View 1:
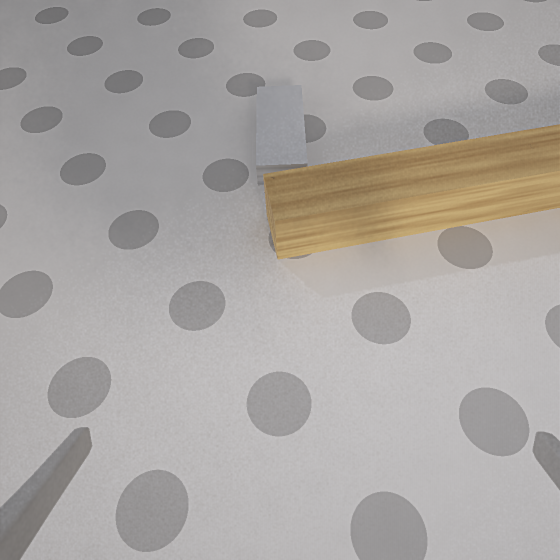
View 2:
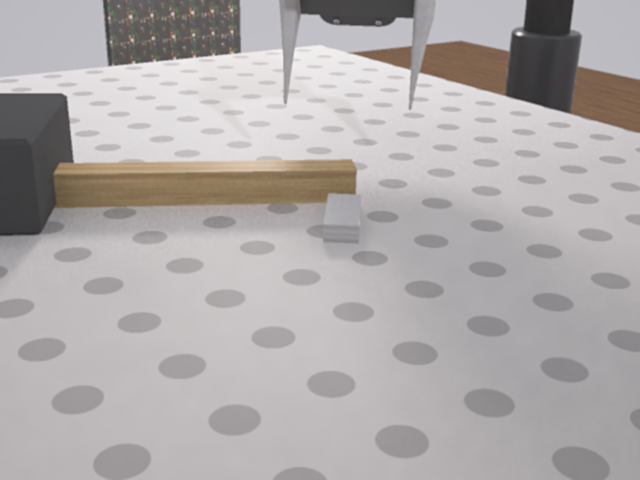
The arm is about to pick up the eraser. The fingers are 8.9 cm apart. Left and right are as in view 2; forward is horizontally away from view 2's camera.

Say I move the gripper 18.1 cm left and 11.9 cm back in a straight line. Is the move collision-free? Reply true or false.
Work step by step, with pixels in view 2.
Path of the gripper's tip: (347, 105) to (47, 147)
Height above the table: 4.0 cm to 4.0 cm
After 16.6 cm, a finger hits the mallet at (57, 128).
Answer: false
